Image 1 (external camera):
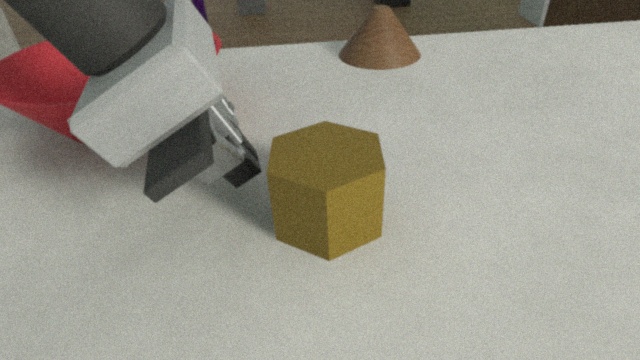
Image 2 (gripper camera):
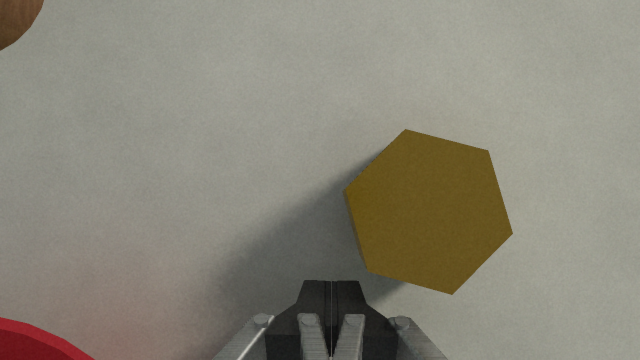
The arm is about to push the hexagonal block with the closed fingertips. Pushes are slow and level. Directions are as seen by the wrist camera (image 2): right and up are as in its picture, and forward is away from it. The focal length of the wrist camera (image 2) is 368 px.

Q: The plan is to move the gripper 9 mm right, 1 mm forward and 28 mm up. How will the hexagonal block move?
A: It slides, and turns clockwise by about 15° (seen from above).

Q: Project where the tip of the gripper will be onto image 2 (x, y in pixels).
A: (355, 221)

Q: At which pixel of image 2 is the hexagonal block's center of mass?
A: (415, 209)
